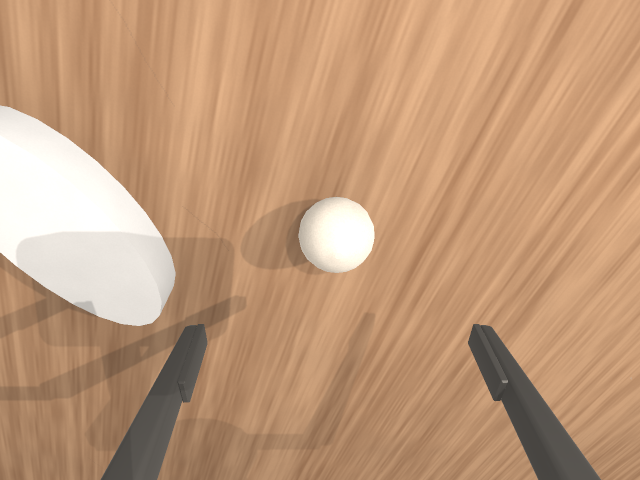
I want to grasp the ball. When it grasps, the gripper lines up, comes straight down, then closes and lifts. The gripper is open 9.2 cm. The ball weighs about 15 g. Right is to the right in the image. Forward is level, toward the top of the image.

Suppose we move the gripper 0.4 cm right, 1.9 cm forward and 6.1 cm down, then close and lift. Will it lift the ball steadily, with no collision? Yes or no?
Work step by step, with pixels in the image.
Open fingertips: [239, 204] and [442, 205]
Their height above the table: 2.2 cm
Way in: clear.
The fingers overlap it by 0.9 cm from their tips.
They only catch its edge, so the first finger pushes it aside.
Answer: No

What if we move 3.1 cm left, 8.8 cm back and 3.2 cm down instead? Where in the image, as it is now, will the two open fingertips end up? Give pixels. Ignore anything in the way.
[187, 411] and [360, 410]

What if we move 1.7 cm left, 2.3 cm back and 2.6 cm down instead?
[188, 328] and [400, 327]

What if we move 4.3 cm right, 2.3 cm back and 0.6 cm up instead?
[329, 390] and [577, 389]

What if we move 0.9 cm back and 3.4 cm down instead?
[227, 291] and [438, 292]

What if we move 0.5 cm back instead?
[209, 342] and [468, 342]

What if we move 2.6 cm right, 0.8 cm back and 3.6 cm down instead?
[287, 286] and [496, 287]

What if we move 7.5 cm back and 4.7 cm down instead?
[247, 370] and [414, 369]

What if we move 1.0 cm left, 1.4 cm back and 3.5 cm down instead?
[205, 298] and [413, 298]
